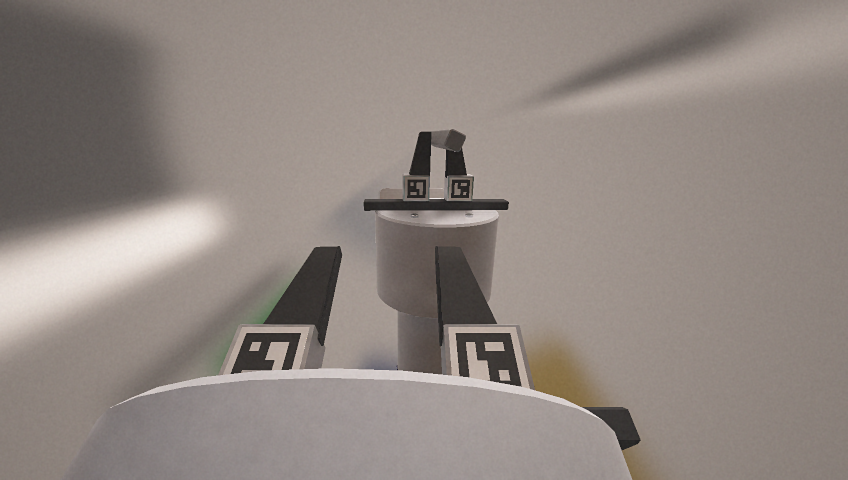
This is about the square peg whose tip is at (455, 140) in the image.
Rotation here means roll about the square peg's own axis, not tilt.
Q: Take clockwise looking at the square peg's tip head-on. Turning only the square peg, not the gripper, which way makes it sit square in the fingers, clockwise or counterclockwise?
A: counterclockwise

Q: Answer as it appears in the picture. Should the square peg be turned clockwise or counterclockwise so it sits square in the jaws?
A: counterclockwise
